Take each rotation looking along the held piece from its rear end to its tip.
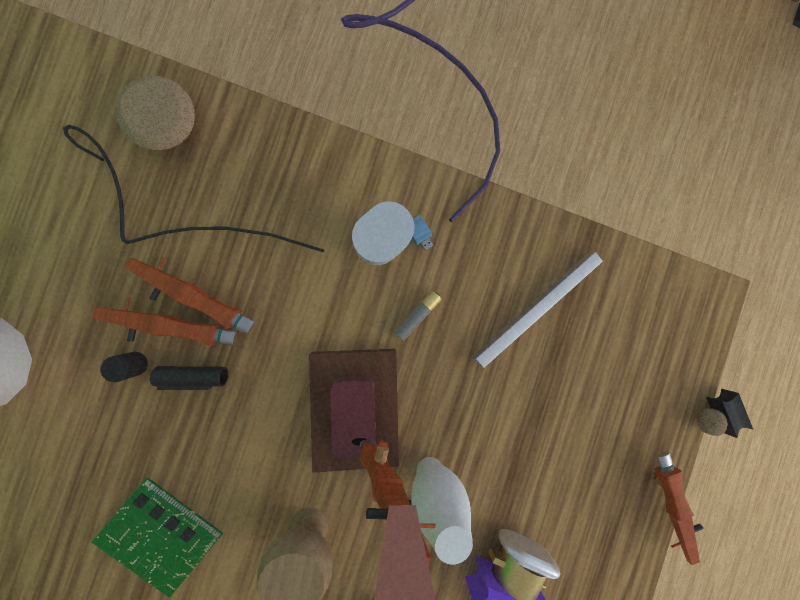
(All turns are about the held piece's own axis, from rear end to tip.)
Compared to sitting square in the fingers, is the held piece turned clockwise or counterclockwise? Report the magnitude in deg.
Clockwise, 16°
